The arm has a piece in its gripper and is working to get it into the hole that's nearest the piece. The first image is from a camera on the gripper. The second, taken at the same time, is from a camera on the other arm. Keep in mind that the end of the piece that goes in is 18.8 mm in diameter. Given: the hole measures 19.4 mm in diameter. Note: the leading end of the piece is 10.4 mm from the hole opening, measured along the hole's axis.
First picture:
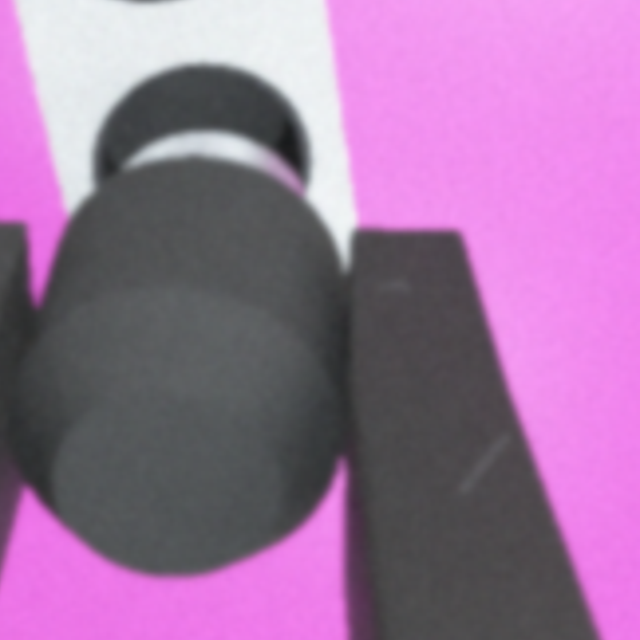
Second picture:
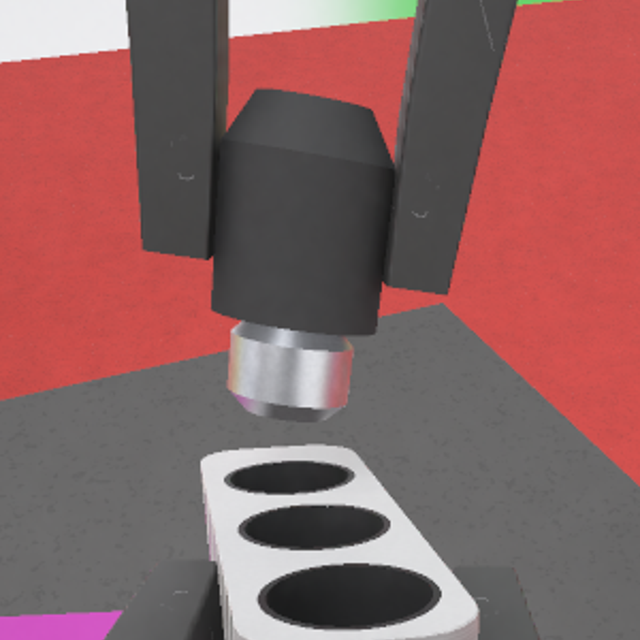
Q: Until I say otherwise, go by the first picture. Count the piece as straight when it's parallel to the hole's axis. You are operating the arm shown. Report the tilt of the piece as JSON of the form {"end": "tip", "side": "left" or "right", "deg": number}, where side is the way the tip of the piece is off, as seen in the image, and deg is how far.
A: {"end": "tip", "side": "right", "deg": 9}
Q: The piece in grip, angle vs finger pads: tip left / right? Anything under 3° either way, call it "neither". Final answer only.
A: neither
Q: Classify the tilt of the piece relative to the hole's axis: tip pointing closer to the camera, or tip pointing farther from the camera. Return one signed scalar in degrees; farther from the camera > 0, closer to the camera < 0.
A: +1
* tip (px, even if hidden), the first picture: (211, 216)
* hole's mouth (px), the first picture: (202, 167)
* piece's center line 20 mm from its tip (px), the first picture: (193, 325)
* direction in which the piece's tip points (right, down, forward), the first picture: [0.04, -0.56, 0.83]
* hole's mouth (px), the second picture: (289, 477)
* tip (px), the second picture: (286, 412)
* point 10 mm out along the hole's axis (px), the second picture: (285, 414)
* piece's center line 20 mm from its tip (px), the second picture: (298, 278)
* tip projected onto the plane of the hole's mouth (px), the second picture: (290, 476)
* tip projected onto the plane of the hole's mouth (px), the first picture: (201, 167)
